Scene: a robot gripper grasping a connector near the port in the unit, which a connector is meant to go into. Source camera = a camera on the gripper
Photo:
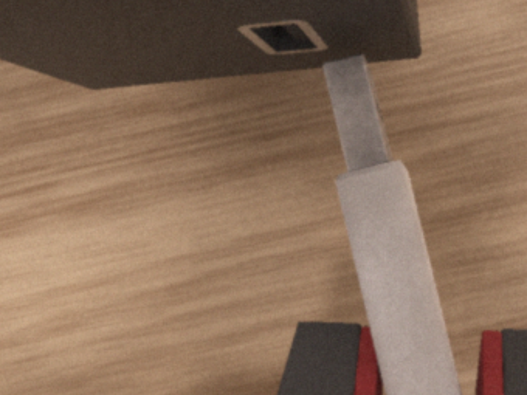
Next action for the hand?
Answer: Tilt the connector's back end 8 degrees left, pivoting on its tip. Turn it 2 degrees counterclockwise, as seen from its back end. Move the connector 6.4 mm left and 5.8 mm closer to the camera. Then slide it straight in.

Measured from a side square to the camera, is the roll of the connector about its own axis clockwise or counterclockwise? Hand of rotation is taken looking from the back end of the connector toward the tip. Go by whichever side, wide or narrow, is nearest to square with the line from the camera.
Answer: counterclockwise
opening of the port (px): [285, 38]
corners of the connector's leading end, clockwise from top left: [321, 62], [362, 52], [371, 72], [335, 81]
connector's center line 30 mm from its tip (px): [411, 330]
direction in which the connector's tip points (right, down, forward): [-0.24, -0.97, 0.07]
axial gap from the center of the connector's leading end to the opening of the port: 2.4 mm
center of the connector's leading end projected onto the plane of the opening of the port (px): [346, 46]
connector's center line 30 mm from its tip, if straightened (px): [371, 337]
